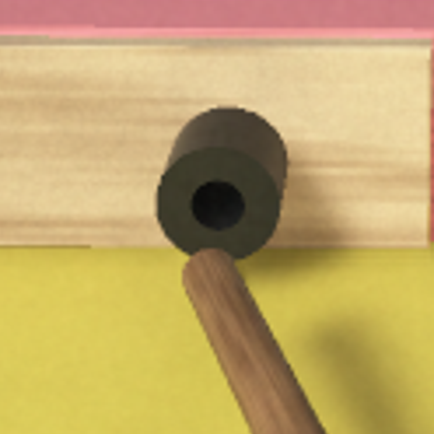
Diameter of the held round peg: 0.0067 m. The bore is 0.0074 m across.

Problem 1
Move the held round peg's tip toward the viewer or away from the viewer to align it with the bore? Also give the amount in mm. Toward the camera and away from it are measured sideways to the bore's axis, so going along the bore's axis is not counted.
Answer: Away, 4.2 mm
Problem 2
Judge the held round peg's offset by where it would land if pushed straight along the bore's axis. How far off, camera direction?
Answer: 4.2 mm too close to the camera.
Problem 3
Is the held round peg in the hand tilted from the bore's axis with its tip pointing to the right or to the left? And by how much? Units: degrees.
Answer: Left, 19°
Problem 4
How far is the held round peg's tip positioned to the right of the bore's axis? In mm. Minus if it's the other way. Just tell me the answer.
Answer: 1.1
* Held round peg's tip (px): (208, 273)
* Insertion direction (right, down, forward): [-0.01, -0.26, 0.97]
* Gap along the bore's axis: 29.2 mm
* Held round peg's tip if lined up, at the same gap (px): (191, 302)
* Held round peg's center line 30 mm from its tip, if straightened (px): (175, 403)
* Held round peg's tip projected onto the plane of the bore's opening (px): (232, 180)
